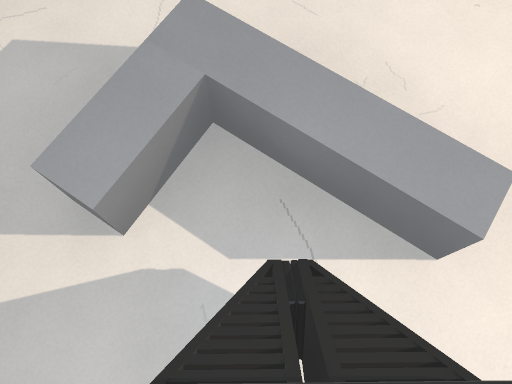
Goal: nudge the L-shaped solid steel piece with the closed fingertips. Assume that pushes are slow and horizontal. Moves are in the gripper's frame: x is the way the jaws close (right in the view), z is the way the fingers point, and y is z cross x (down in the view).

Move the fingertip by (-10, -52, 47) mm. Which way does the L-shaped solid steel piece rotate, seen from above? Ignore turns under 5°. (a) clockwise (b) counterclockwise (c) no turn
b
